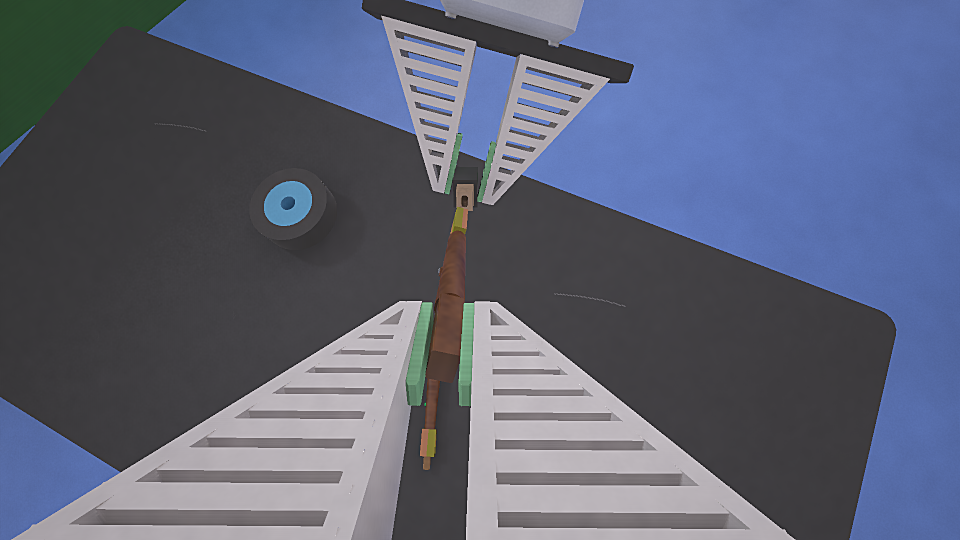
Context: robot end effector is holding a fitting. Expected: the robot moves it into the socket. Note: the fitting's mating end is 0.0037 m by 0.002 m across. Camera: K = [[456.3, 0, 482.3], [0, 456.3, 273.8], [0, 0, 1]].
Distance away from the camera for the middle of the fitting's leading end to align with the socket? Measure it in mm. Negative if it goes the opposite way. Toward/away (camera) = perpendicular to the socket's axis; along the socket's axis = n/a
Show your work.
Tip at (460, 211), socket at (464, 201)
Gap along the axis ≈ 24.4 mm
Pushed straight in, it lands at (463, 184)
Its miss has a component of 16.3 px nearer to the camera
Scale that way ≈ 2.72 px/mm
Offset = 16.3 / 2.72 = 6.0 mm
Final answer: 6.0

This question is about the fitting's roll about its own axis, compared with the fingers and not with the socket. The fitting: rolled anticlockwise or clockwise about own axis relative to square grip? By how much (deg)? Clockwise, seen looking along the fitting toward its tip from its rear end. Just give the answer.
Clockwise, 15°

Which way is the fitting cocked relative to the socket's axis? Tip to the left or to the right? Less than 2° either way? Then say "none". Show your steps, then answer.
Tip at (460, 211)
50 mm back along its center line: (449, 302)
If it were straight, that would be at (450, 302)
The difference has a component of 0.1 px to the left
At about 4.87 px/mm, that's 0.1 / 4.87 = 0.0 mm
Its rear end leans asin(0.0 / 50) = 0° that way
Final answer: none

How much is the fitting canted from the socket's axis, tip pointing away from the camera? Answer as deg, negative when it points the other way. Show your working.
Tip at (460, 211)
50 mm back along its center line: (449, 302)
If it were straight, that would be at (450, 302)
The difference has a component of 0.0 px further from the camera
At about 4.06 px/mm, that's 0.0 / 4.06 = 0.0 mm
Its rear end leans asin(0.0 / 50) = 0° that way
Final answer: 0

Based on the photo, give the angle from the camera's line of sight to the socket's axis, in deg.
21°

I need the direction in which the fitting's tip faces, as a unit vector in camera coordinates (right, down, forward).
[0.00, -0.50, 0.87]

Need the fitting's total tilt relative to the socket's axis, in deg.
0°
